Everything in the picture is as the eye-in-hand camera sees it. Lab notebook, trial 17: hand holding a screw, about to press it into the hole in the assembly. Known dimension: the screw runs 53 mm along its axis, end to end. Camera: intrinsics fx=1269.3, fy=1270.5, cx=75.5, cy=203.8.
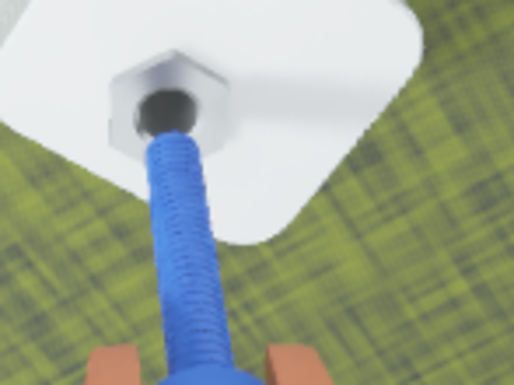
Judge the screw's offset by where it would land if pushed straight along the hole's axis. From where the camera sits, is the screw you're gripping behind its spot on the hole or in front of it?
In front
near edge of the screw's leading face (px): [168, 131]
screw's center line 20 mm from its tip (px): [184, 247]
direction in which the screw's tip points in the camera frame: [-0.02, -0.64, 0.76]
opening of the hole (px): [169, 118]
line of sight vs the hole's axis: 28°
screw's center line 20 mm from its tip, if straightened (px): [183, 227]
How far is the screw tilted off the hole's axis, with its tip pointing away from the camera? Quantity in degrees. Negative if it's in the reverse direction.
-9
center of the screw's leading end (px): [172, 152]
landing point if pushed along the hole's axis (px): [166, 112]
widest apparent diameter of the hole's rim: 59 px
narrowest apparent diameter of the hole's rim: 52 px
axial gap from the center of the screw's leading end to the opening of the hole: 12.5 mm
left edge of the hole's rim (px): [139, 122]
